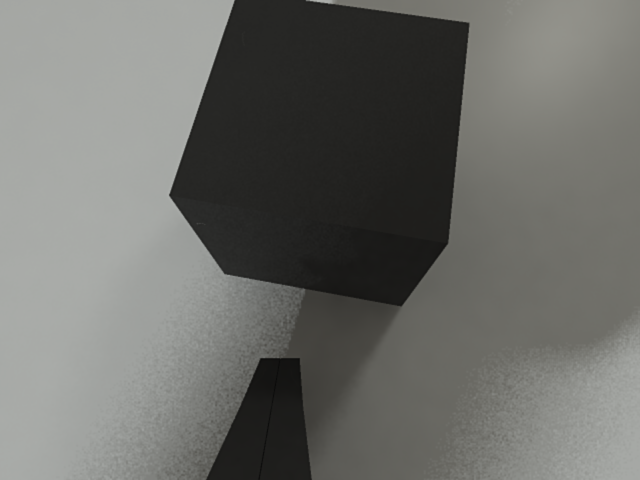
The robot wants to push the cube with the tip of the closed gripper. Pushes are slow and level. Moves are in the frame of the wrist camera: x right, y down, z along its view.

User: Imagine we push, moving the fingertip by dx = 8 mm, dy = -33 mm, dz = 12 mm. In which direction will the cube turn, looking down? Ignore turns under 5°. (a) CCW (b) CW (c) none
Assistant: c
